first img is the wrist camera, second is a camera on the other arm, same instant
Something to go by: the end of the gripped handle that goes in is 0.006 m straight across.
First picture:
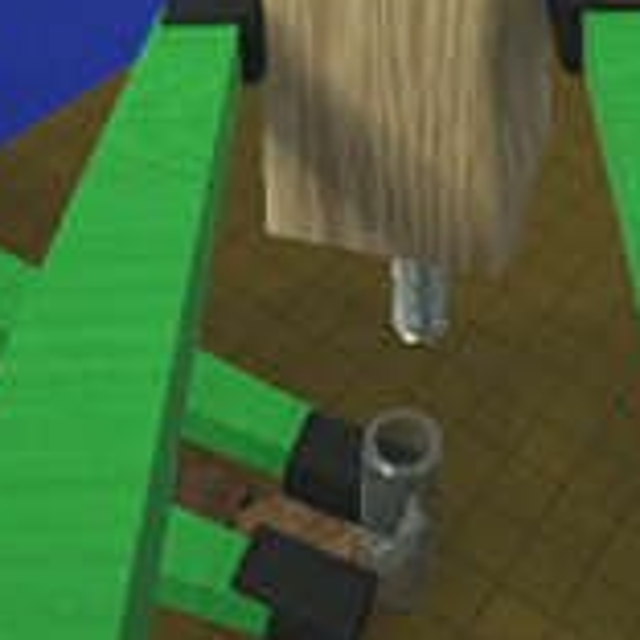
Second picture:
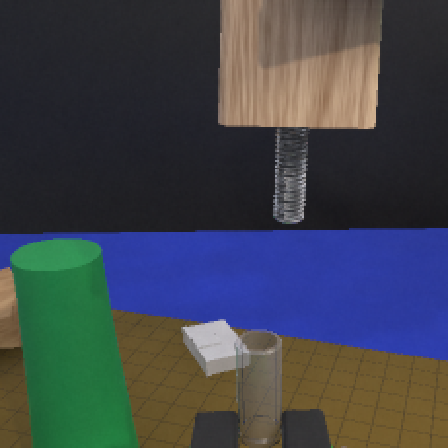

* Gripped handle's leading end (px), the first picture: (420, 322)
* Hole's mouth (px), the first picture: (403, 440)
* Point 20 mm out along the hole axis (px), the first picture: (411, 316)
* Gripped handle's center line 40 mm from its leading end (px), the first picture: (410, 20)
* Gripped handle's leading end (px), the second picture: (288, 218)
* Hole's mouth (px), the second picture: (258, 340)
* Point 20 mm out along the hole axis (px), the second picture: (257, 250)
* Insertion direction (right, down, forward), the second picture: [0.00, 0.89, 0.46]
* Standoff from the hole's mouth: 26 mm
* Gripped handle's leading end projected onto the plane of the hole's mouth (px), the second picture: (287, 333)
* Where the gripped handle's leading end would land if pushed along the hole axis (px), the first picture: (409, 486)
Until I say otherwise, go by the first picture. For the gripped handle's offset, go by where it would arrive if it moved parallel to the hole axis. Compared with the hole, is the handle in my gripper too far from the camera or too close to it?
It's too close to the camera.
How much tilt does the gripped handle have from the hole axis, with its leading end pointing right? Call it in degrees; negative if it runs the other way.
+4
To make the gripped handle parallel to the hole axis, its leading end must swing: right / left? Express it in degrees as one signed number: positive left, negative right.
+4
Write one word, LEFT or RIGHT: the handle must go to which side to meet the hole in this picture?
LEFT
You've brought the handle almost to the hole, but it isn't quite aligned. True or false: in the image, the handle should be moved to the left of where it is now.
True
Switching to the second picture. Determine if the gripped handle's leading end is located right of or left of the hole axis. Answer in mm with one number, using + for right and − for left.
+6
